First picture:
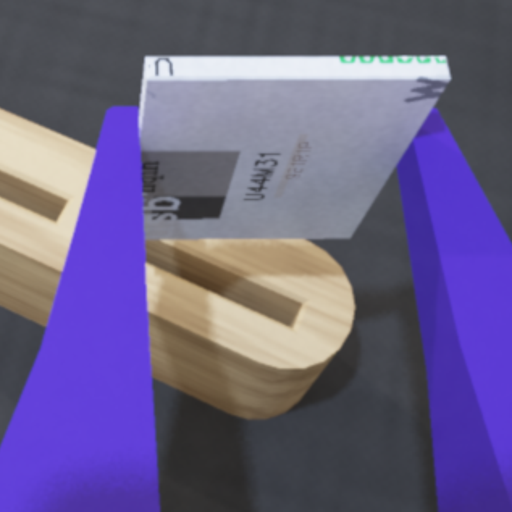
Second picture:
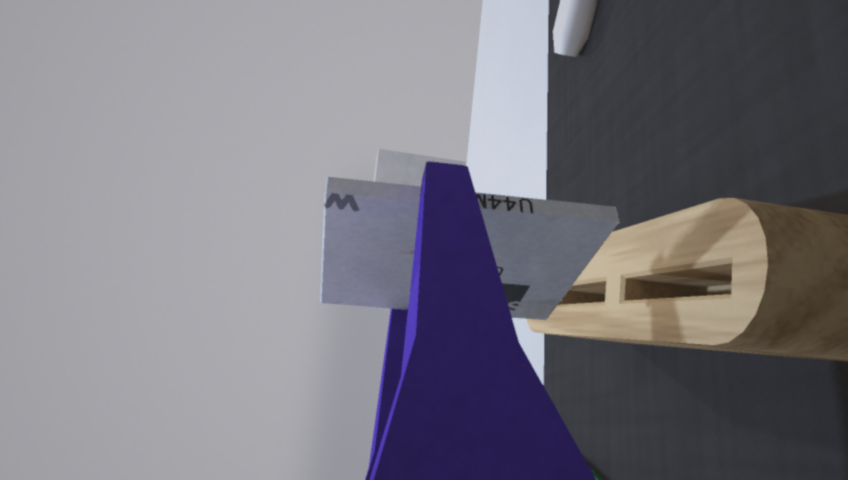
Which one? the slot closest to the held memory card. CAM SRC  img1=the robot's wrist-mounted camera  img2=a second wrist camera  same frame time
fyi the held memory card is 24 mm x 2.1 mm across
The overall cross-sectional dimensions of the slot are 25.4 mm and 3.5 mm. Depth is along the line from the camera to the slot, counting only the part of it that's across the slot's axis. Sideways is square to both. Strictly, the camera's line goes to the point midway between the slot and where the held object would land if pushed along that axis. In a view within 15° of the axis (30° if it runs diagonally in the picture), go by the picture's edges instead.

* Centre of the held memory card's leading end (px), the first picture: [238, 231]
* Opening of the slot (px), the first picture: [200, 270]
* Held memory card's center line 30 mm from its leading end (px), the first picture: [293, 80]
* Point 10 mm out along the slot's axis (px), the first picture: [211, 235]
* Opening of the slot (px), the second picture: [666, 284]
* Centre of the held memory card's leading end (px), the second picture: [578, 270]
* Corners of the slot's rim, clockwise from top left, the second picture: [622, 277], [729, 262], [728, 293], [620, 300]
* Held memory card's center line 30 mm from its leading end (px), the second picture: [339, 249]
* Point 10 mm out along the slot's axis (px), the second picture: [595, 275]
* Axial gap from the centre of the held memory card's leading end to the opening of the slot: 13.6 mm
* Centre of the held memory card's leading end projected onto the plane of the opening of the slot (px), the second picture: [677, 283]
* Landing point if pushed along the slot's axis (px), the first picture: [220, 279]
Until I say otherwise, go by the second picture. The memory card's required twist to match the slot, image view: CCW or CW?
CW
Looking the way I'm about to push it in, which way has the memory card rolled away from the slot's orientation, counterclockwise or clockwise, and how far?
Counterclockwise, 26.4°.
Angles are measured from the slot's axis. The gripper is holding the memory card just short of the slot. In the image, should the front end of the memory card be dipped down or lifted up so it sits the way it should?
down
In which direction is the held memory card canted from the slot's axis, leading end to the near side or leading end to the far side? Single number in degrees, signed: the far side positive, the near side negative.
0.3
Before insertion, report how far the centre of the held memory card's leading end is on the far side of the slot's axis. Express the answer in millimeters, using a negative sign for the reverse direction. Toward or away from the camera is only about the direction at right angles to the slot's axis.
-2.6
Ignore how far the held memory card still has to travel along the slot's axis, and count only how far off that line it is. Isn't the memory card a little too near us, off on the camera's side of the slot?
Yes
